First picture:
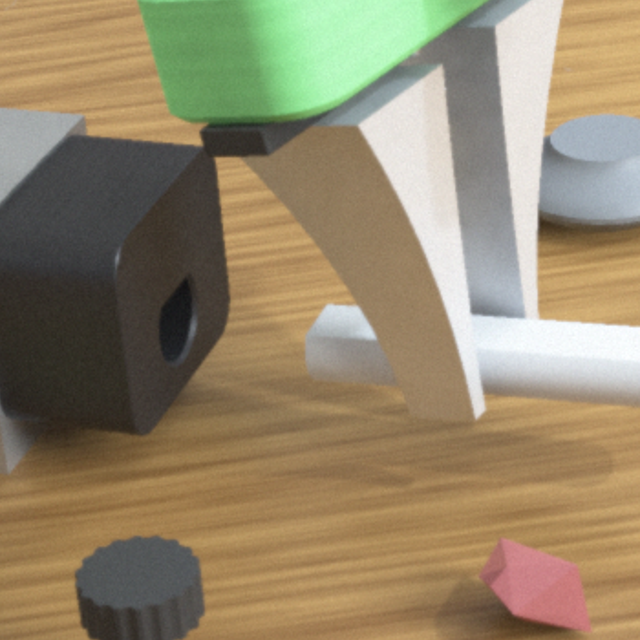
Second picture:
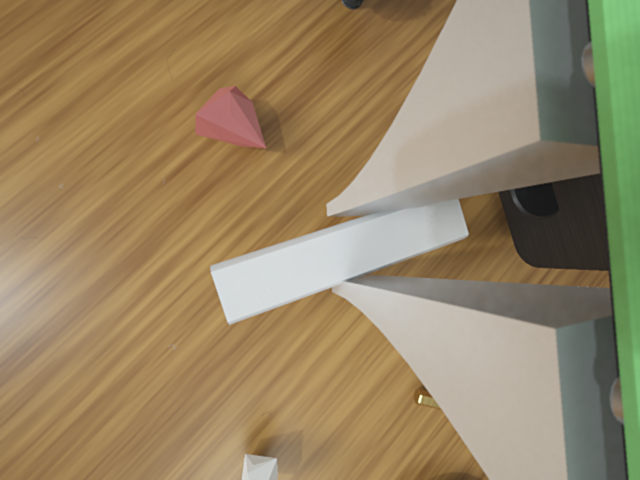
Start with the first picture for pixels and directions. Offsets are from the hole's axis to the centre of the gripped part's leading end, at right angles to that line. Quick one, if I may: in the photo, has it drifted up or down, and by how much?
Down, 1.3 mm

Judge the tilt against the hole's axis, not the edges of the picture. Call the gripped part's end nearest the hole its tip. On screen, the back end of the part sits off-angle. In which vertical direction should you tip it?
Down

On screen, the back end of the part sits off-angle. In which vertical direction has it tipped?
Up

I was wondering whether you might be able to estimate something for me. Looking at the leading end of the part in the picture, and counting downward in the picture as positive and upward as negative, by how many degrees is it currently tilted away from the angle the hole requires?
+2°
